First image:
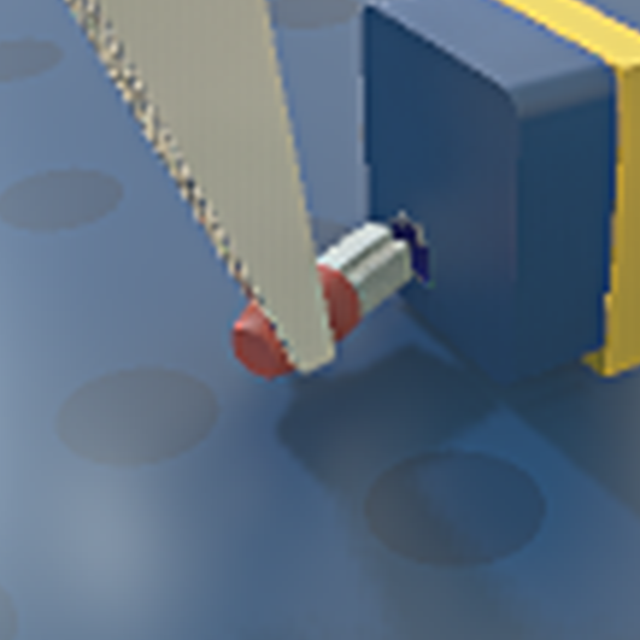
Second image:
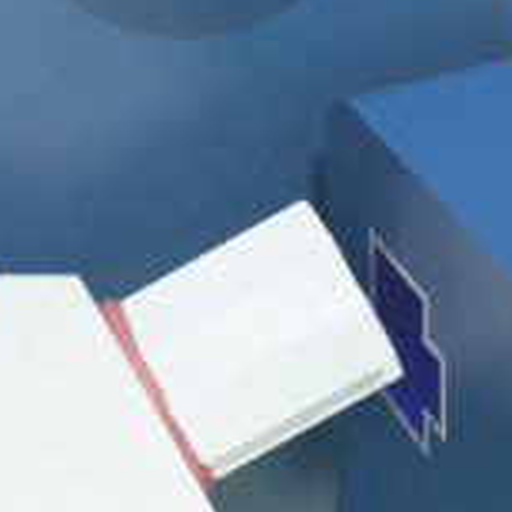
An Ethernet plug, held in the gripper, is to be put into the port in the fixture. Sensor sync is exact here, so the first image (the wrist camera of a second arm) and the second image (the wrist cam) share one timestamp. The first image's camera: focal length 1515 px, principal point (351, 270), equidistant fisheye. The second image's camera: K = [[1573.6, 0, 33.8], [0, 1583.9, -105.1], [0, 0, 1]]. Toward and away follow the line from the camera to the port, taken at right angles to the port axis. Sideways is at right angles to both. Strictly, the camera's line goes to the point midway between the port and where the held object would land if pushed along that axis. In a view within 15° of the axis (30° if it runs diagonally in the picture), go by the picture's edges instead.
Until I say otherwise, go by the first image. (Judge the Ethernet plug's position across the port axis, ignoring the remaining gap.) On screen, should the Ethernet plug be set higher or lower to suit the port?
lower
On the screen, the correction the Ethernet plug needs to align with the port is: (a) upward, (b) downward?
(b) downward
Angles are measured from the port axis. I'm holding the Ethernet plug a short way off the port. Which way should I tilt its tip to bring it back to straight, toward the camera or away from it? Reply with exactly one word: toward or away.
toward
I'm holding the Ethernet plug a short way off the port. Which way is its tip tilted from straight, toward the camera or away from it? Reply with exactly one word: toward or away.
away
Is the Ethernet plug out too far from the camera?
Yes
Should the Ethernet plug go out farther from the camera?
No
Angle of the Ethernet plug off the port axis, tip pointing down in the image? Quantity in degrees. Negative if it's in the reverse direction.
-16
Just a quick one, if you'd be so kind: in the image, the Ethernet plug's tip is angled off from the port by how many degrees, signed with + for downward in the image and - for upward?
-16°
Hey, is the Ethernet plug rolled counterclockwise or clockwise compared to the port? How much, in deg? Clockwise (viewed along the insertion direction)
counterclockwise, 6°
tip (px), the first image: (385, 252)
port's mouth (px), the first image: (410, 251)
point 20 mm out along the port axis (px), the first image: (308, 283)
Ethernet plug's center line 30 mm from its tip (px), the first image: (272, 339)
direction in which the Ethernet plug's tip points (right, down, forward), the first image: [0.63, -0.48, 0.61]
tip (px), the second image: (354, 285)
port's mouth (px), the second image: (398, 342)
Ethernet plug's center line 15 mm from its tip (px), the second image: (165, 391)
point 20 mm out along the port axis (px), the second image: (128, 418)
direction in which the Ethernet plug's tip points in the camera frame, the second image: [0.87, -0.49, -0.01]
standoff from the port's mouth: 2.5 mm
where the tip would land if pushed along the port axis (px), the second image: (386, 276)
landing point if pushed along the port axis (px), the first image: (397, 248)
